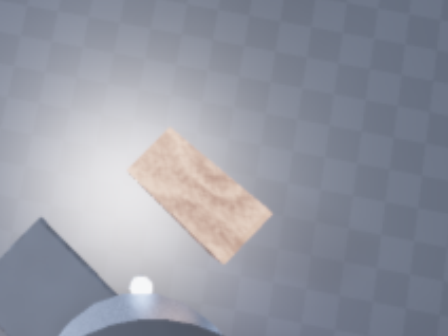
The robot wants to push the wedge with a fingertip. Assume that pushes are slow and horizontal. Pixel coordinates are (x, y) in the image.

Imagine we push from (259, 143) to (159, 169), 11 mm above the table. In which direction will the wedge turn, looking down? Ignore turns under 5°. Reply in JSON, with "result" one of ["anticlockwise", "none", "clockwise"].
{"result": "anticlockwise"}
